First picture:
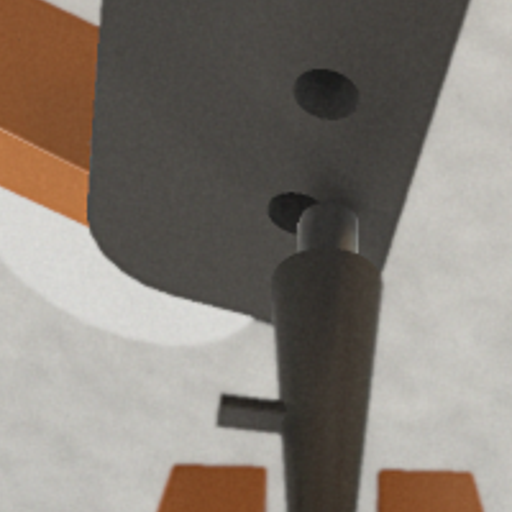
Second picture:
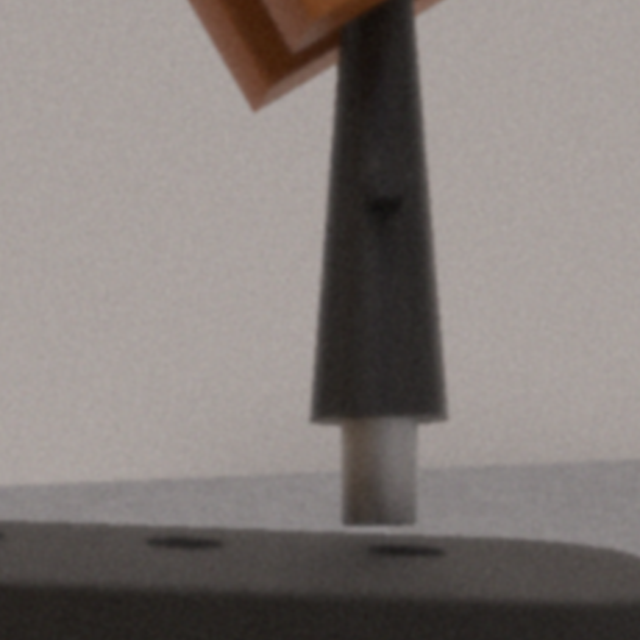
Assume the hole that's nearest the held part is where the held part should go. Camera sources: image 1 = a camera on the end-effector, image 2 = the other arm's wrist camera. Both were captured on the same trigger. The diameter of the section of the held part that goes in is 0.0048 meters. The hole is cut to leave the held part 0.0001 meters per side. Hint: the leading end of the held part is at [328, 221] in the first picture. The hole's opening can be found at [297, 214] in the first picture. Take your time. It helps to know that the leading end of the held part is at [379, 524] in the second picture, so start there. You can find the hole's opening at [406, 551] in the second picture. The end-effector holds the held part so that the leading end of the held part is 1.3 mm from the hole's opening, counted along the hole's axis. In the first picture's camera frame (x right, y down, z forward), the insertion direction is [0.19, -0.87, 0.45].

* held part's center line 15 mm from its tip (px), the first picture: [325, 371]
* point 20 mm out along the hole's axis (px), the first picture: [246, 413]
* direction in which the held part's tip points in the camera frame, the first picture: [0.02, -0.88, 0.48]
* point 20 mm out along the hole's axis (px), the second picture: [426, 219]
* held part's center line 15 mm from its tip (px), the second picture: [378, 285]
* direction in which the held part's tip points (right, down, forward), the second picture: [0.01, 0.99, 0.11]
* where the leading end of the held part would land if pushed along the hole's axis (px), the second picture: [377, 544]
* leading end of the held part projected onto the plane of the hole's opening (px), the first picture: [331, 209]
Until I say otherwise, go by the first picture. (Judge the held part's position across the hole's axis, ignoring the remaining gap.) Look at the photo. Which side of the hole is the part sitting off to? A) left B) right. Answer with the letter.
B
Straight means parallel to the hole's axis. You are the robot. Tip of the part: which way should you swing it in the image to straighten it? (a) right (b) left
a
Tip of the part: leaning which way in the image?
Left
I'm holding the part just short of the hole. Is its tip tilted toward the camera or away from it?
Away from the camera.
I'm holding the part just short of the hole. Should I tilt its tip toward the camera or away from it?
Toward the camera.
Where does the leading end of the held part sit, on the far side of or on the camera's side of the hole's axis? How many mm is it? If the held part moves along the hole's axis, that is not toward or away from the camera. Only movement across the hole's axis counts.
1.6 mm to the camera's side
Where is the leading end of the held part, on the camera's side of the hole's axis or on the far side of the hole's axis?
camera's side
